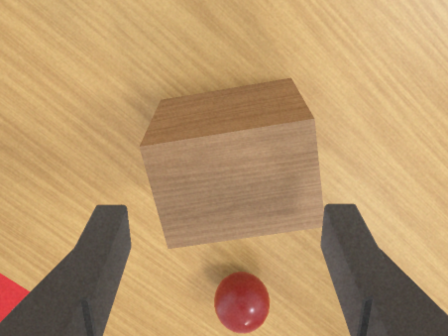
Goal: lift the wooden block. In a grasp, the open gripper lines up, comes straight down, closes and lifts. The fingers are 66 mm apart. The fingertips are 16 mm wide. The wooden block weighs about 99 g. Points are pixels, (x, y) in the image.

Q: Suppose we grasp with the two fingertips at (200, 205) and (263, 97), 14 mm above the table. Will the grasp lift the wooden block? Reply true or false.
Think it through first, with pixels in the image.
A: Way in: a finger hits the wooden block at (291, 139).
Answer: false
